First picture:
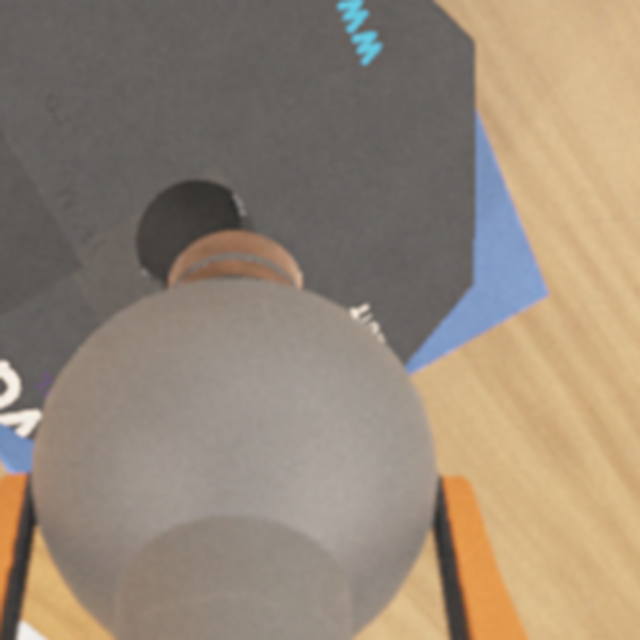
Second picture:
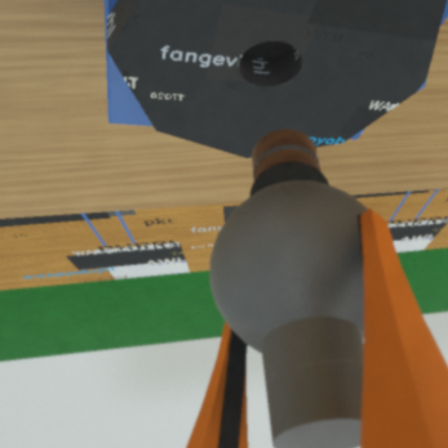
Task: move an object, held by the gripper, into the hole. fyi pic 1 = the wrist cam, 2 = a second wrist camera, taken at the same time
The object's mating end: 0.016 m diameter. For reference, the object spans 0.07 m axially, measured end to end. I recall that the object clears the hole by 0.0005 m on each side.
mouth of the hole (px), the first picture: (196, 241)
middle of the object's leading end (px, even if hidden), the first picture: (235, 291)
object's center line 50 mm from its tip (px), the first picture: (233, 582)
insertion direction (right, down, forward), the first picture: [-0.20, -0.40, 0.89]
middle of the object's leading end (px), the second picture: (284, 154)
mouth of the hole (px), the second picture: (270, 65)
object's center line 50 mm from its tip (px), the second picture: (310, 331)
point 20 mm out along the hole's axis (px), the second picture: (279, 129)
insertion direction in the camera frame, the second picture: [-0.13, -0.94, 0.32]
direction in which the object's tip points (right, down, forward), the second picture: [-0.11, -0.80, 0.60]
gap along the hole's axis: 27 mm
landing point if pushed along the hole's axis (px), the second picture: (271, 64)
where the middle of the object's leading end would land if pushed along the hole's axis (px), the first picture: (194, 241)
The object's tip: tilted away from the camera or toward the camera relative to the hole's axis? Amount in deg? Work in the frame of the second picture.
away, 18°
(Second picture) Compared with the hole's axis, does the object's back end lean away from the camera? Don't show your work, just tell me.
no
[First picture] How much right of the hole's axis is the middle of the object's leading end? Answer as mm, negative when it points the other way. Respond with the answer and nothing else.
0
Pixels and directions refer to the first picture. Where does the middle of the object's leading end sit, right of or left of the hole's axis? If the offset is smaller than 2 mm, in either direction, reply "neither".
neither
